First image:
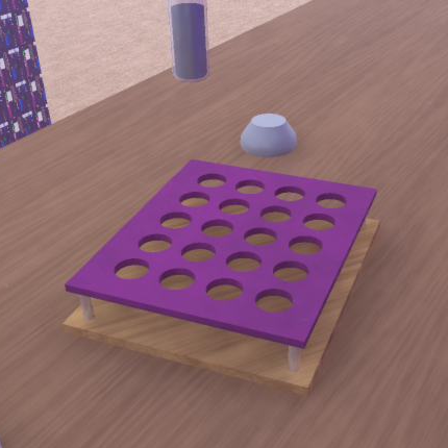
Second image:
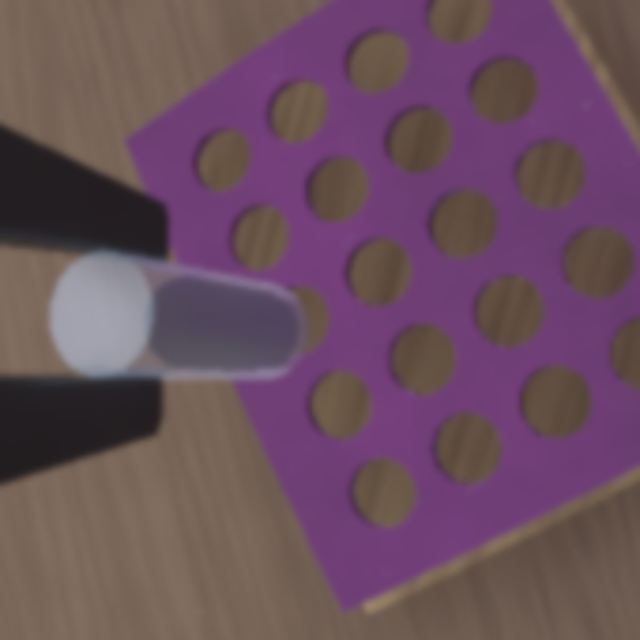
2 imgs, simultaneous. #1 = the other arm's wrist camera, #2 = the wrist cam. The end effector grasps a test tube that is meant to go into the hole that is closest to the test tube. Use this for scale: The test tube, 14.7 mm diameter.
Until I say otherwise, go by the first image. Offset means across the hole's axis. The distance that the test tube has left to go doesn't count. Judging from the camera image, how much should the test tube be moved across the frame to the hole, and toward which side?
2.0 mm toward the left
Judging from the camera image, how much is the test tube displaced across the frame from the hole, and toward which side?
2.0 mm toward the right
